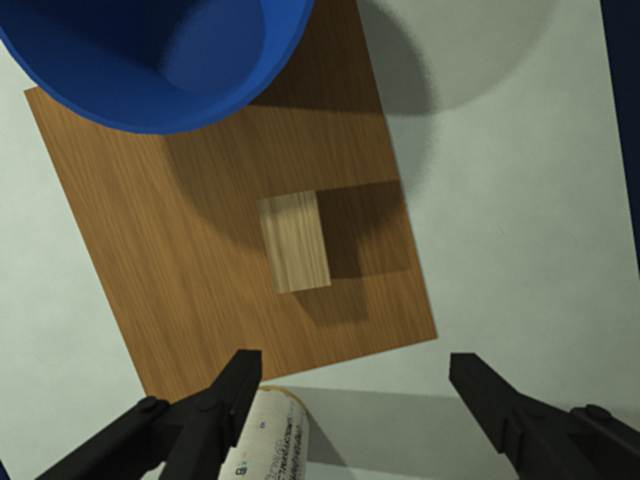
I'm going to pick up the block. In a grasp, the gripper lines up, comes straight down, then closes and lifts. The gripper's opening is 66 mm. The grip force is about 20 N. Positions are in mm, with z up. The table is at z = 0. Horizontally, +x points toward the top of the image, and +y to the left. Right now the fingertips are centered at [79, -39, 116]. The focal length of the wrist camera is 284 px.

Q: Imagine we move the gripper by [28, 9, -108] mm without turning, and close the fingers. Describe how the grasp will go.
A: A finger hits the block on the way in.
